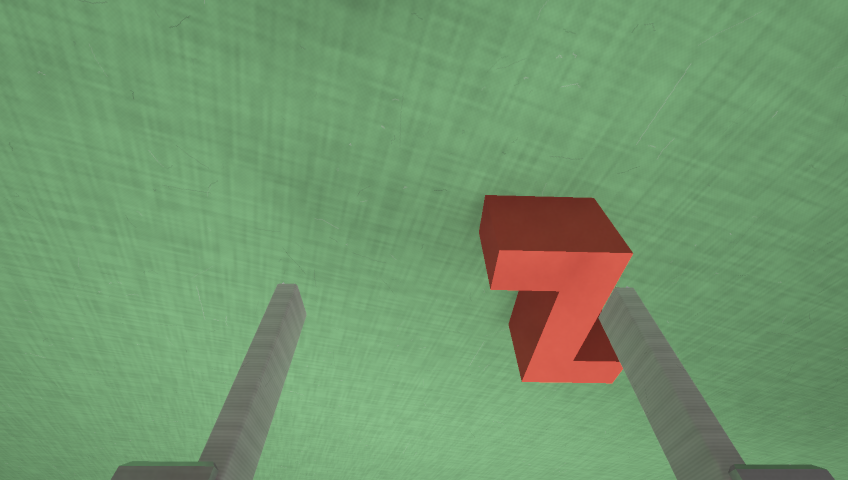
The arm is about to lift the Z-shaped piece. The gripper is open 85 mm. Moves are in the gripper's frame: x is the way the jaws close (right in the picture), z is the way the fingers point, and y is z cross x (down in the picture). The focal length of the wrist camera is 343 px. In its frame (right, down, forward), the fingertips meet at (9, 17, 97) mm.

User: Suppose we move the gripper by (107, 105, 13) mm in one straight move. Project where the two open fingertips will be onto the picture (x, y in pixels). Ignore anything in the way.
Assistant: (564, 416) and (729, 417)

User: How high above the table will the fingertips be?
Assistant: 36 mm

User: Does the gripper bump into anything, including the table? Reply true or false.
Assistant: false

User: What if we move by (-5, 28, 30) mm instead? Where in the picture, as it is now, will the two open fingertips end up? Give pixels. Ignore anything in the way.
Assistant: (326, 286) and (538, 288)

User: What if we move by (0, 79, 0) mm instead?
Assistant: (341, 419) and (539, 420)

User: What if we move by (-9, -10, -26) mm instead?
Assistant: (213, 358) and (627, 362)

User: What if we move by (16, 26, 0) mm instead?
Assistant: (367, 349) and (623, 351)

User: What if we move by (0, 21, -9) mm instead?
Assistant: (309, 367) and (591, 369)

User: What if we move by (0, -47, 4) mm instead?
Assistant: (262, 127) and (674, 134)

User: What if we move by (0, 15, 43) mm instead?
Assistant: (339, 239) and (548, 241)

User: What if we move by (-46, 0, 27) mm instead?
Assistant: (189, 234) and (438, 237)
